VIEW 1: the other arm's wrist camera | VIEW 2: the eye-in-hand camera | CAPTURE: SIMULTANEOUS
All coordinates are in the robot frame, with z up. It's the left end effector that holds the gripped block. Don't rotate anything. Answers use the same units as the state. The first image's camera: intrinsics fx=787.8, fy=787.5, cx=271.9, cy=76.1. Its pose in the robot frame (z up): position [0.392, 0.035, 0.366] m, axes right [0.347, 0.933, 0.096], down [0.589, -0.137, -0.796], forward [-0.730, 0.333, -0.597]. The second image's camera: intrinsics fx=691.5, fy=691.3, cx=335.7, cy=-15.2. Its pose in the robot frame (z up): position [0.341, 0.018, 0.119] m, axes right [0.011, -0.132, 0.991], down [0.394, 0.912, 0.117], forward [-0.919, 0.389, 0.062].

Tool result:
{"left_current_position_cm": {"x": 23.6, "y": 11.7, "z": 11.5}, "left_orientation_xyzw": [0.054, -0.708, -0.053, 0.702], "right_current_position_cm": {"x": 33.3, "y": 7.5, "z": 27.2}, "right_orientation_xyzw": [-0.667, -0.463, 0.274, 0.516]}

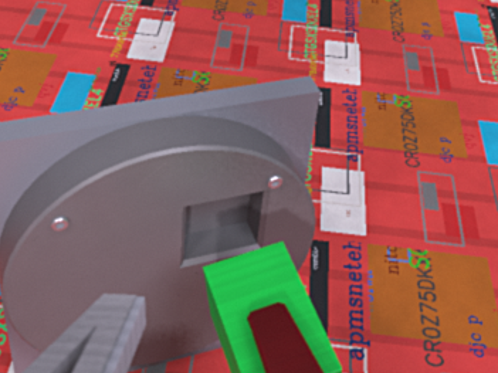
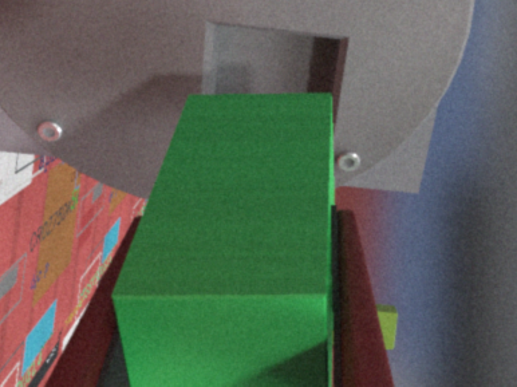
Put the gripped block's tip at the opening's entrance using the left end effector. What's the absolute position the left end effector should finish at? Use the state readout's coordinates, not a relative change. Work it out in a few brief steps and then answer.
Now at {"x": 23.6, "y": 11.7, "z": 11.5}
Move by {"x": -2.7, "y": 0.0, "z": 0.0}
x: 23.6 - 2.7 = 20.9
y: 11.7 + 0.0 = 11.7
z: 11.5 + 0.0 = 11.5
Answer: {"x": 20.9, "y": 11.7, "z": 11.5}
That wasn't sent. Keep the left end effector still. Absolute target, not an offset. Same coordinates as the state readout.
{"x": 23.6, "y": 11.7, "z": 11.5}
